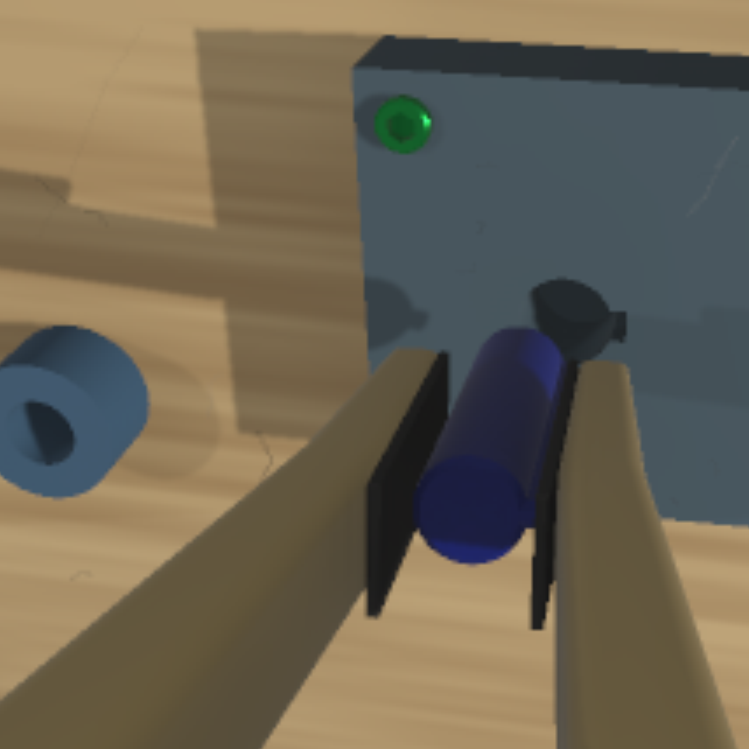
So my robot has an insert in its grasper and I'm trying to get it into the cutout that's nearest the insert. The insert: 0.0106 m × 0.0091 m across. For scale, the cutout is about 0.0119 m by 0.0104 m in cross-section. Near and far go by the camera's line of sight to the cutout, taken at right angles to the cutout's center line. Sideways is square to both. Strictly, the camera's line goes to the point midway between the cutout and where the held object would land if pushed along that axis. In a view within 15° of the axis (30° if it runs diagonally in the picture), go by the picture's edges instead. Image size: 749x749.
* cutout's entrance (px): (565, 322)
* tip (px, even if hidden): (519, 367)
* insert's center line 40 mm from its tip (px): (471, 506)
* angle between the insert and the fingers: 0.0°
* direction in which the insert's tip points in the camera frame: [0.06, -0.30, 0.95]
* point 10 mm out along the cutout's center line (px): (549, 363)
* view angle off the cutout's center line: 26.9°
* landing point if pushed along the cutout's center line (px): (538, 322)

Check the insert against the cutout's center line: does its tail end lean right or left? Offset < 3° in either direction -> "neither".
neither

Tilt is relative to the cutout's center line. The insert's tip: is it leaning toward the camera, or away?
away

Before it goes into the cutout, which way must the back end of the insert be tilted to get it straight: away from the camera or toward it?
The back end must be tilted 12.2° away from the camera.

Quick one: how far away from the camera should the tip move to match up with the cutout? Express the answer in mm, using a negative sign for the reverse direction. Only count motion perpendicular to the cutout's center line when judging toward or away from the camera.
-1.3

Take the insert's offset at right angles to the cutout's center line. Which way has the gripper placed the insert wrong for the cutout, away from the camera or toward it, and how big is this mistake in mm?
Away from the camera, 1.3 mm.

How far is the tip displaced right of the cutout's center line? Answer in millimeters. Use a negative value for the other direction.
-2.7
